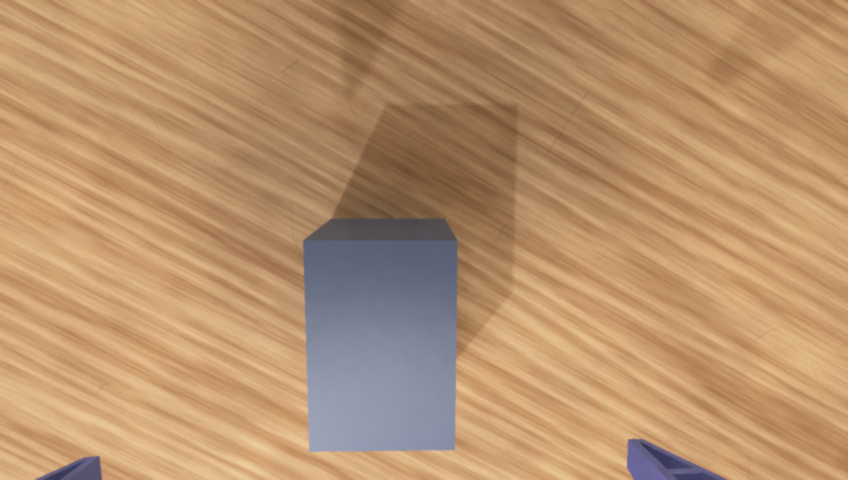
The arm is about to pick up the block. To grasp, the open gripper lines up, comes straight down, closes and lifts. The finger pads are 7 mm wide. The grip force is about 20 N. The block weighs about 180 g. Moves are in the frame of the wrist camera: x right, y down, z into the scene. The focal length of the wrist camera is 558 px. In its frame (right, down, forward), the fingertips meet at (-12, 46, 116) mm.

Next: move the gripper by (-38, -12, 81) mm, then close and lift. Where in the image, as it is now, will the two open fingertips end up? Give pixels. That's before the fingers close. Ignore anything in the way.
(126, 340) and (436, 331)

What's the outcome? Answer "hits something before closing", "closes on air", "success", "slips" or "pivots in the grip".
hits something before closing
